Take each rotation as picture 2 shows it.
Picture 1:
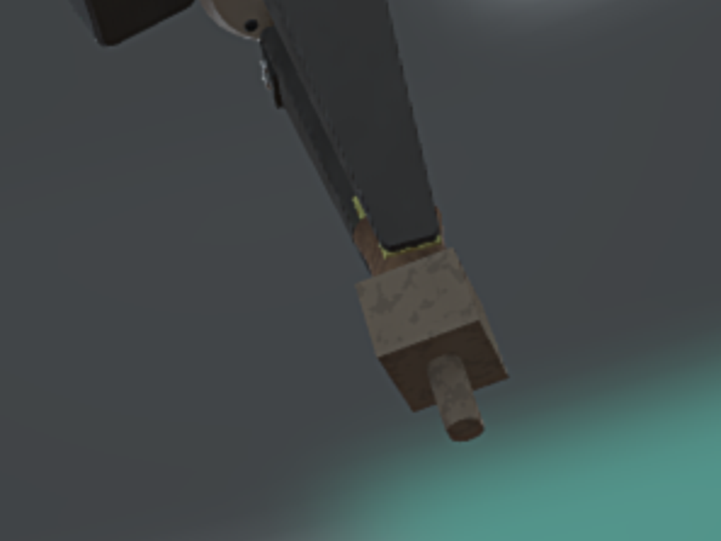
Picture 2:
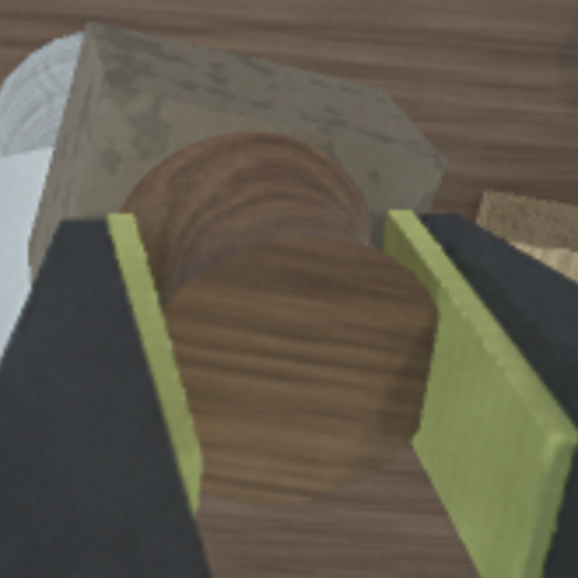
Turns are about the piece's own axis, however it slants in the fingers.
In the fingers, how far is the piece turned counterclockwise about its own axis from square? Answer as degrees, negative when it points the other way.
-13
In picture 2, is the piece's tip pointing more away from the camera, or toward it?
away
